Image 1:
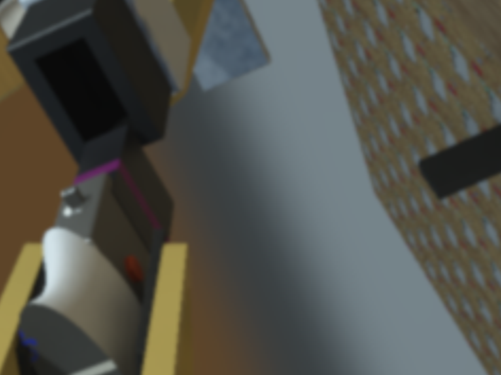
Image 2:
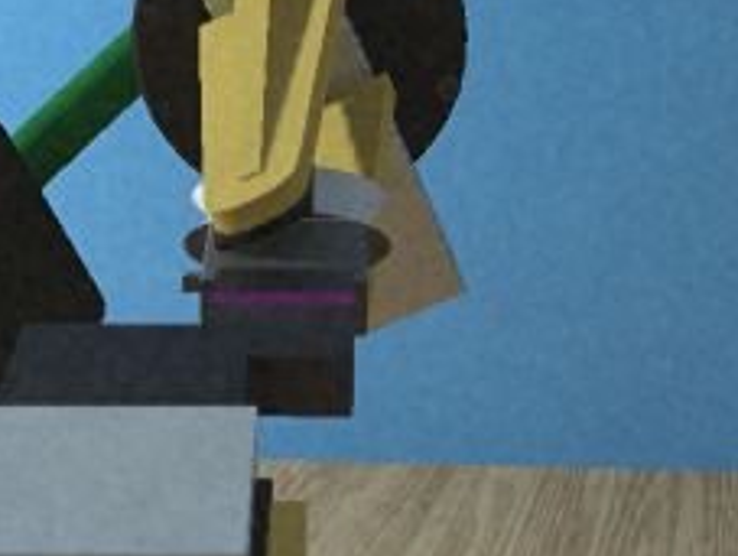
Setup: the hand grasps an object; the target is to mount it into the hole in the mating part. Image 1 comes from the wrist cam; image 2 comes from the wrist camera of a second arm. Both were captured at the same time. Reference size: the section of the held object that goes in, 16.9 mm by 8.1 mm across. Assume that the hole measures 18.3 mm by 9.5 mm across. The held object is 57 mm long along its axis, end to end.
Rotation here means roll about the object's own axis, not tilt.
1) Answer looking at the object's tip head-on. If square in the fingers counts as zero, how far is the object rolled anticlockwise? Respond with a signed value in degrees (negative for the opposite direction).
-25
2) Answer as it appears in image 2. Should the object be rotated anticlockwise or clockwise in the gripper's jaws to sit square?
anticlockwise
